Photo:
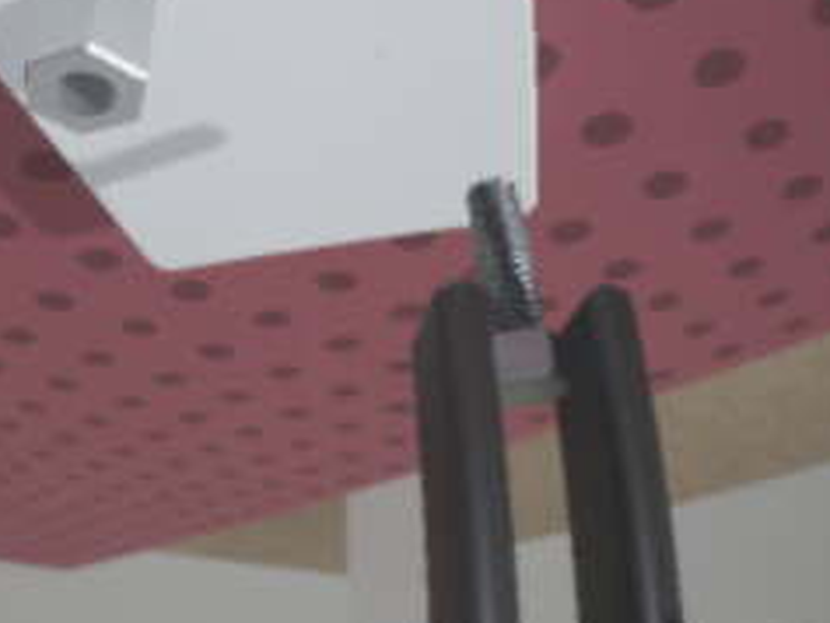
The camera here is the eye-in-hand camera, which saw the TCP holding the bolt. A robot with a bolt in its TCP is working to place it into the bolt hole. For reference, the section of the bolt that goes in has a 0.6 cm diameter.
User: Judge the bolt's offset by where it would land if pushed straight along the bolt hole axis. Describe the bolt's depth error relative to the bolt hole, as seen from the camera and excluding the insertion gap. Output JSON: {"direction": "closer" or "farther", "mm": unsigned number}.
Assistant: {"direction": "farther", "mm": 10.3}
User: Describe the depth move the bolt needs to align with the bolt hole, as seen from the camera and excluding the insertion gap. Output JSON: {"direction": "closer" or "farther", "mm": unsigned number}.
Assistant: {"direction": "closer", "mm": 10.3}
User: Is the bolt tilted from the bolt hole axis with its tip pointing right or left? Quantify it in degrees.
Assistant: 0°
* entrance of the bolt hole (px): (84, 94)
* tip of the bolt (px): (491, 191)
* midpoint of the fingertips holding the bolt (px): (516, 312)
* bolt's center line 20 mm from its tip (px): (520, 361)
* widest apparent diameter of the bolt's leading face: 52 px
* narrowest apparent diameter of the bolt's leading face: 30 px
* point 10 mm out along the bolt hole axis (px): (71, 170)
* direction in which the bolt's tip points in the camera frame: [-0.01, -0.93, 0.38]
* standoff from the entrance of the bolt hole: 6.5 mm
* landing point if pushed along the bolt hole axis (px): (482, 145)
